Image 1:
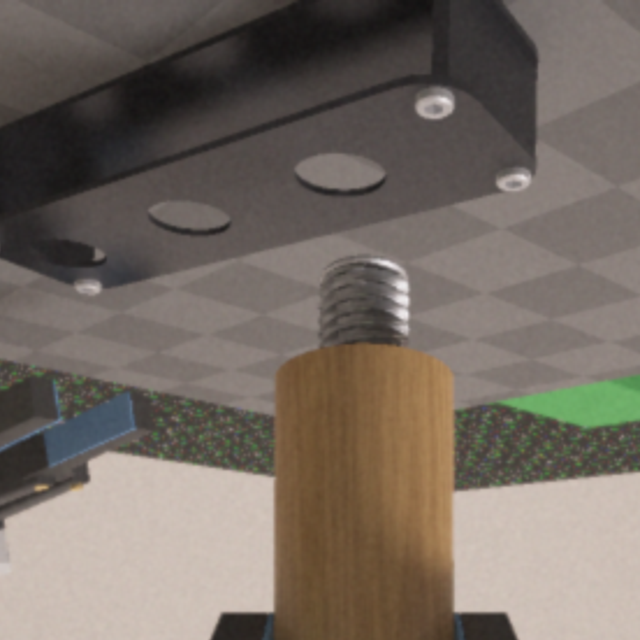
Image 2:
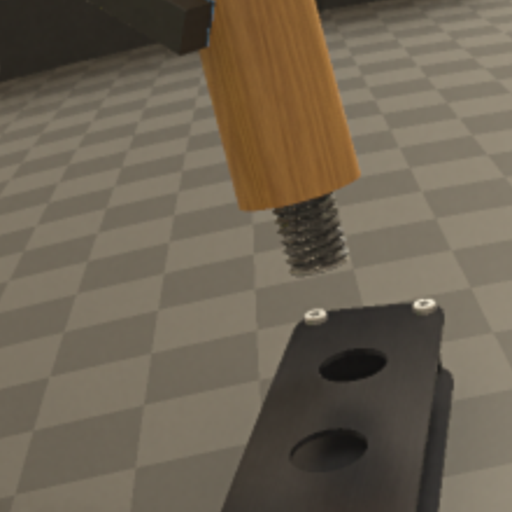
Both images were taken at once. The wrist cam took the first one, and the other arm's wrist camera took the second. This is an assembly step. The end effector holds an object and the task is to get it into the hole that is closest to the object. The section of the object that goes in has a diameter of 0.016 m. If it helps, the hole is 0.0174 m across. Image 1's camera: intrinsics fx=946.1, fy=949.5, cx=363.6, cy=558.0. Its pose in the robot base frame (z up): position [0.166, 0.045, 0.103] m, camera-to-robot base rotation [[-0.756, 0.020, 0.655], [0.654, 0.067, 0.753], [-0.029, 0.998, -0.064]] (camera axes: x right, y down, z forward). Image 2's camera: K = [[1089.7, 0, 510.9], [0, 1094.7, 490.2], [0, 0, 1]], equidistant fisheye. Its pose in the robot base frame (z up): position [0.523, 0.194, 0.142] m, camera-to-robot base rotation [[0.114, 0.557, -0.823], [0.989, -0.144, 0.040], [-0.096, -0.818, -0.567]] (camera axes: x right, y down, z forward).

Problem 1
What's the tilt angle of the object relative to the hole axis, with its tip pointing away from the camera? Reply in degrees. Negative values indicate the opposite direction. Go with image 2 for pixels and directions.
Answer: -7
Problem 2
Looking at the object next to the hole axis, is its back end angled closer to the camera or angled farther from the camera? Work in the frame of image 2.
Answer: Farther
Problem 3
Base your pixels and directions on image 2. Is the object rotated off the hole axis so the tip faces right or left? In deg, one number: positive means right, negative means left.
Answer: 5
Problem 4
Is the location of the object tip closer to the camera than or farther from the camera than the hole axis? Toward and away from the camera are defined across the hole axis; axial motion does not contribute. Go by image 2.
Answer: Farther
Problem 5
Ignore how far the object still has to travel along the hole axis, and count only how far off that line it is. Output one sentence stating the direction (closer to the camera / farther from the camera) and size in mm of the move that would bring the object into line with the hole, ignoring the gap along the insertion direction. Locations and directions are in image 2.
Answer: Move it 11.1 mm closer to the camera.
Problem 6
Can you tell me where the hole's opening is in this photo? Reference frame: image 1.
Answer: [340, 176]
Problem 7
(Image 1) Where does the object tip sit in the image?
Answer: [364, 276]
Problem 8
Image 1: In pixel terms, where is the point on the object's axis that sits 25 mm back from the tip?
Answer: [364, 412]
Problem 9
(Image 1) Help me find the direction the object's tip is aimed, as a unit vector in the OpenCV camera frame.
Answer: [0.00, -0.98, 0.21]
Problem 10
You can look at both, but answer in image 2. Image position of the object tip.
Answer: [320, 265]
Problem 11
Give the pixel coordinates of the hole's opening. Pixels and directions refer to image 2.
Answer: [353, 364]
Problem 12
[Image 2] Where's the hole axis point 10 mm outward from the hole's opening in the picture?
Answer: [346, 328]
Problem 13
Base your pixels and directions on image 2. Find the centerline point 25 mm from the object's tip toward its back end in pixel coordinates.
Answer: [293, 168]
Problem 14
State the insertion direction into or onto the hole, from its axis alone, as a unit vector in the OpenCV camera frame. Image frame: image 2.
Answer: [0.10, 0.82, 0.57]
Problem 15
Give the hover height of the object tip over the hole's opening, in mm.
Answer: 22.8
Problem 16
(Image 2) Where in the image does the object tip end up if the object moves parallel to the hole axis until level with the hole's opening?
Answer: [335, 348]
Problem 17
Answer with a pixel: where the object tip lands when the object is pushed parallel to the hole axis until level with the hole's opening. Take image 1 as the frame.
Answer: [367, 149]
